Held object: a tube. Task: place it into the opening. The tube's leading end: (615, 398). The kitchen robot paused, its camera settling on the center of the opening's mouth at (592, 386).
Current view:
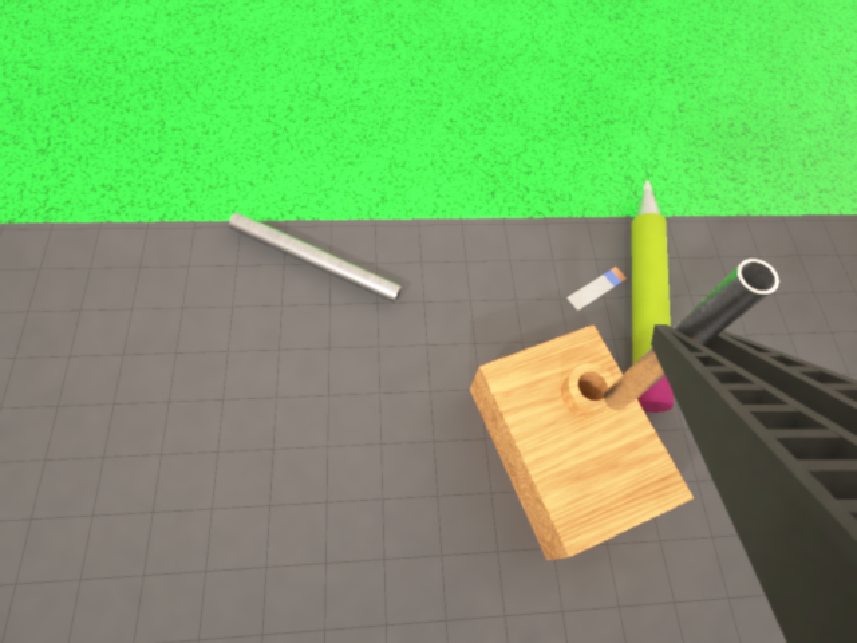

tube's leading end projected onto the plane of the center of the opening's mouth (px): (615, 399)
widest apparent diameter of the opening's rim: 32 px
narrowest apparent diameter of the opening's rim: 27 px
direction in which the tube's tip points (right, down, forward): [-0.05, 0.44, 0.90]
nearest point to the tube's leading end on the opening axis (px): (593, 385)
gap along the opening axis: 0.7 mm
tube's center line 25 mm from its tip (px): (639, 378)
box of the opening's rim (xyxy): [577, 371, 607, 400]

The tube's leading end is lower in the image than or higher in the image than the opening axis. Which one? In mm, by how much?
5.6 mm lower

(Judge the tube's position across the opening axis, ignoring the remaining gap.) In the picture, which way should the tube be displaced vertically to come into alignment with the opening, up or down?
Up

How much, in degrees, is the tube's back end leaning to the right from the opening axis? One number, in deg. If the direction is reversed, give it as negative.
-1

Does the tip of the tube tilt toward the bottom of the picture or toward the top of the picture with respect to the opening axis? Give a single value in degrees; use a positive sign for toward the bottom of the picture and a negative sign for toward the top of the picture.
0
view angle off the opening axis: 28°
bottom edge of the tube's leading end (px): (617, 410)
